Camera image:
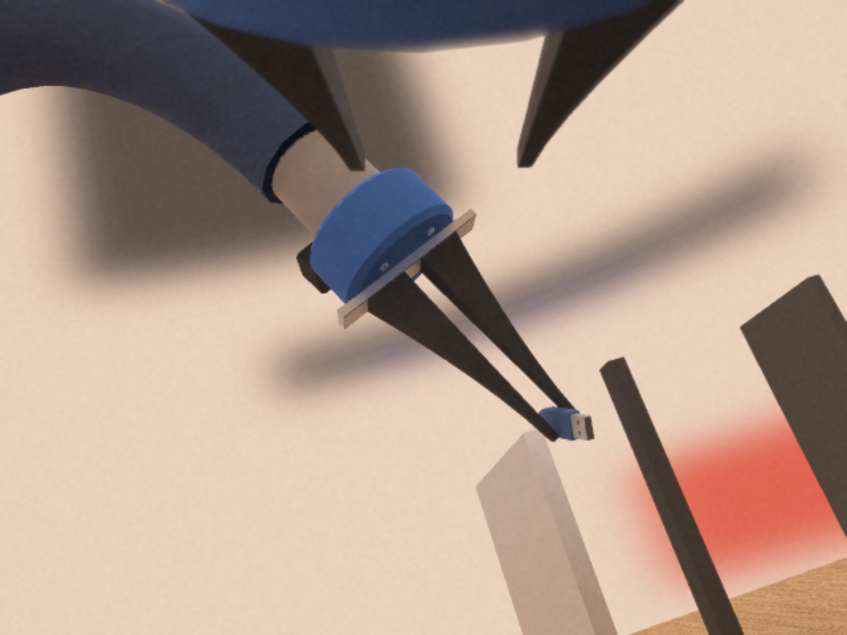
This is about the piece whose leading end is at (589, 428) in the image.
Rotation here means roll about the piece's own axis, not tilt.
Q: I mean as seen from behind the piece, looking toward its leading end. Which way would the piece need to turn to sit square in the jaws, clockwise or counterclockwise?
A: Clockwise
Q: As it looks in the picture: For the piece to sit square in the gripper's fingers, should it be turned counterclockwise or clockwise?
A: Counterclockwise
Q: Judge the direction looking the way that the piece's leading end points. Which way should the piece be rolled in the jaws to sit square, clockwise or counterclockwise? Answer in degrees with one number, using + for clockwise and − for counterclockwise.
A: +28
